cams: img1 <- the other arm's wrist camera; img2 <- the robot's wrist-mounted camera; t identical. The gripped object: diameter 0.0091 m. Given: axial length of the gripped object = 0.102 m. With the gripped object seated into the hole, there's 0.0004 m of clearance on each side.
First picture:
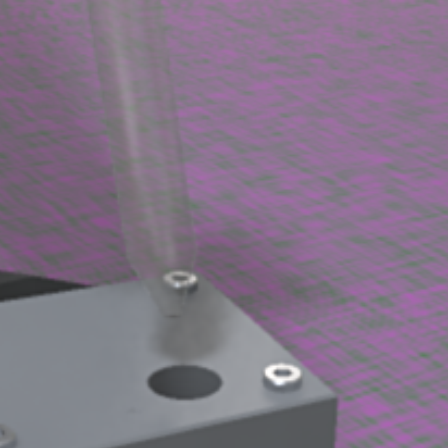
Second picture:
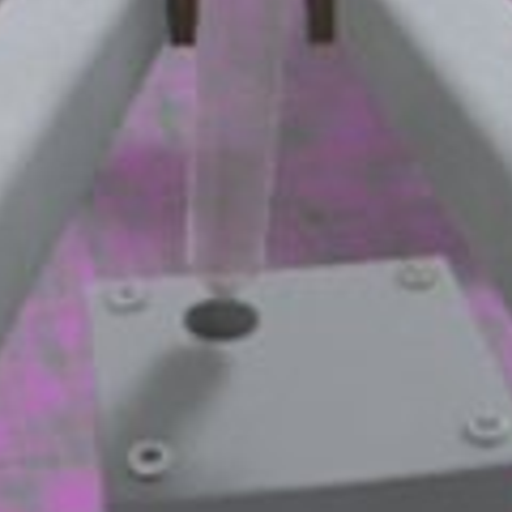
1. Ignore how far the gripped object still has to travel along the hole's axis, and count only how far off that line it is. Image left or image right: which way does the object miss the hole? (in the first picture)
Image left
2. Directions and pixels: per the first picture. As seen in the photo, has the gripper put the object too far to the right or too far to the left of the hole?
It has put it too far to the left.
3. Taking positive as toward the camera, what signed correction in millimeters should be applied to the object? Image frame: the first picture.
+5 mm
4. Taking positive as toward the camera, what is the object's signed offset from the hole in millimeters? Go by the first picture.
-5 mm
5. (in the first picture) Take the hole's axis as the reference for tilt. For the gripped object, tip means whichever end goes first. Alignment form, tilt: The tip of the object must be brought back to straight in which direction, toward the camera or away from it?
The tip must be brought back 19° away from the camera.
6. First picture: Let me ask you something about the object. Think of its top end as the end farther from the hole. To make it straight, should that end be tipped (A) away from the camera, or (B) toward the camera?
B
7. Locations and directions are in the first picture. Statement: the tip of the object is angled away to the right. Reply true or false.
true
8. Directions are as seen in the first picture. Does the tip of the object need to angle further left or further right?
Further left
